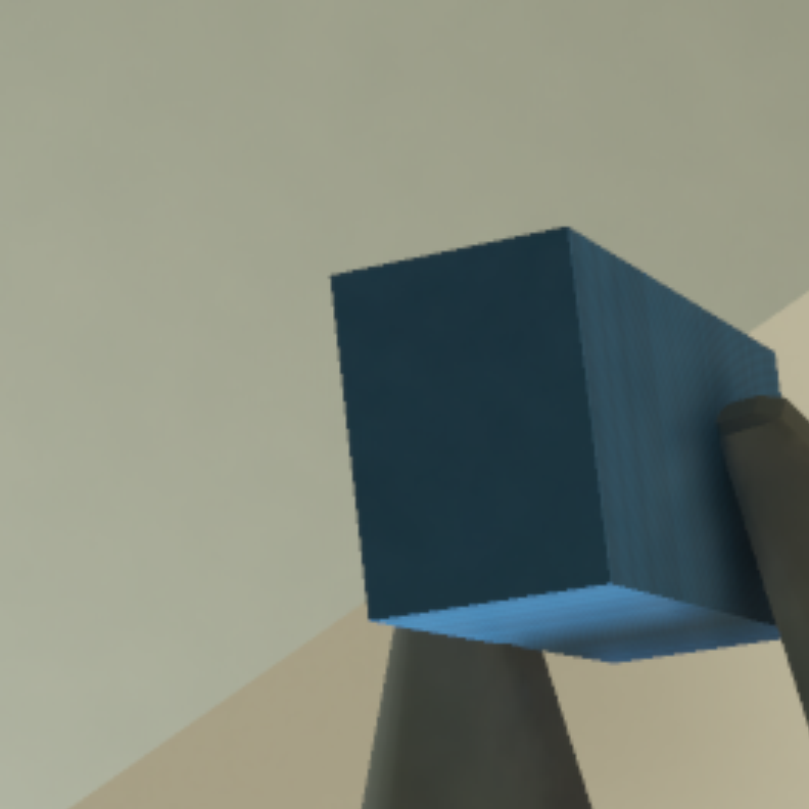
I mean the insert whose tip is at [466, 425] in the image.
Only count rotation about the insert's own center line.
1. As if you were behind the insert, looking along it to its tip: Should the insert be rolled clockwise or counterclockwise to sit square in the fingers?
clockwise

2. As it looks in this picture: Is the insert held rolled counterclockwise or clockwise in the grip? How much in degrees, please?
8° clockwise

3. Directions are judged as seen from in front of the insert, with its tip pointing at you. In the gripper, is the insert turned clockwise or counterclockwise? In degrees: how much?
8° clockwise
